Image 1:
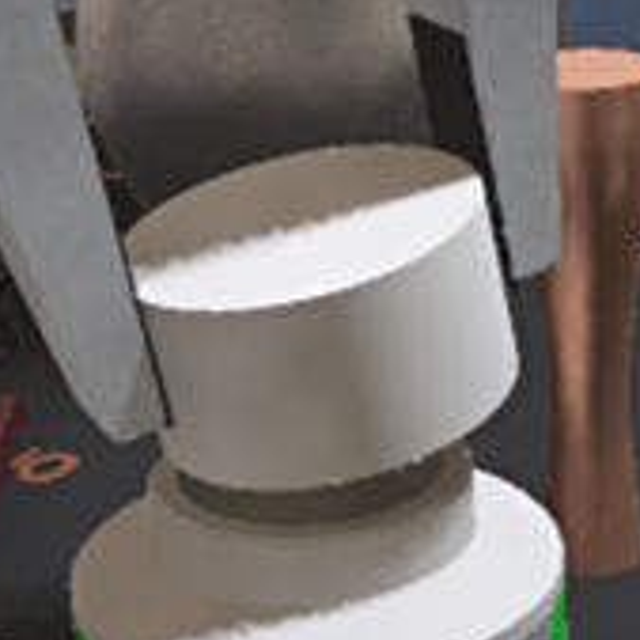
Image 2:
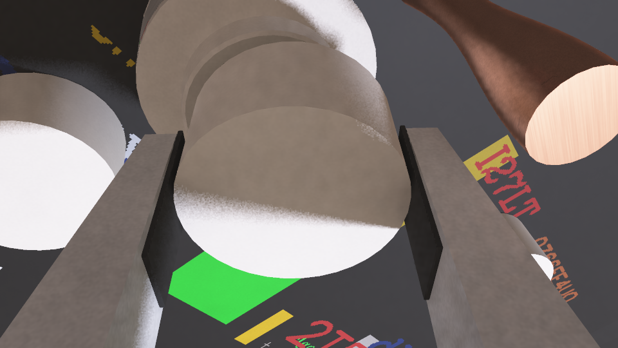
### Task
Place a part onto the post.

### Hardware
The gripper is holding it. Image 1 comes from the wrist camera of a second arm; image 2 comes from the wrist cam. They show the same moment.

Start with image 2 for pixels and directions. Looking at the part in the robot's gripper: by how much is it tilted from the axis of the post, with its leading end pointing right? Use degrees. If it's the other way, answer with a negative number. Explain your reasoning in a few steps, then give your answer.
Leading end at (292, 132)
20 mm back along its center line: (293, 188)
If it were straight, that would be at (309, 186)
The difference has a component of 15.9 px left
At about 4.69 px/mm, that's 15.9 / 4.69 = 3.4 mm
Its tail end leans asin(3.4 / 20) = 10° that way, so its leading end points right
So: 10

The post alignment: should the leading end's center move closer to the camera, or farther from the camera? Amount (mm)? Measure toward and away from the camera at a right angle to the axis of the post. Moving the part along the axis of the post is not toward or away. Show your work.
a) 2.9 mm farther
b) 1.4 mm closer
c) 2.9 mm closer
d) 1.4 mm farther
Image 2: leading end at (292, 132), post at (268, 112)
Image 1: leading end at (338, 395), post at (310, 465)
Let g be the gap along the axis, d the offset away from image 2's camera, and s the offset to the right in image 2
s ≈ 4.3 mm
In image 2 it looks 6.2 mm out along the axis: 0.55 g + 0.83 d - 0.03 s = 6.2
In image 1 it looks 9.0 mm out along the axis: 0.91 g - 0.35 d + 0.22 s = 9.0
Solving: g = 9.4 mm, d = 1.4 mm
So: b

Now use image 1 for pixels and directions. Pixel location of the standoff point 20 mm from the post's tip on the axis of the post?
(300, 325)

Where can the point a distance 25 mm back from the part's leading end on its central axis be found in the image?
(296, 224)

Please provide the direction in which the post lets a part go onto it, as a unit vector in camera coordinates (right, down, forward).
[0.05, 0.93, 0.36]

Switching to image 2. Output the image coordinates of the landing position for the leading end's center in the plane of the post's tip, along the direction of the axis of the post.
(286, 111)

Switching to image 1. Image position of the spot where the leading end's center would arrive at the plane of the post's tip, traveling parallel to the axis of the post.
(342, 459)
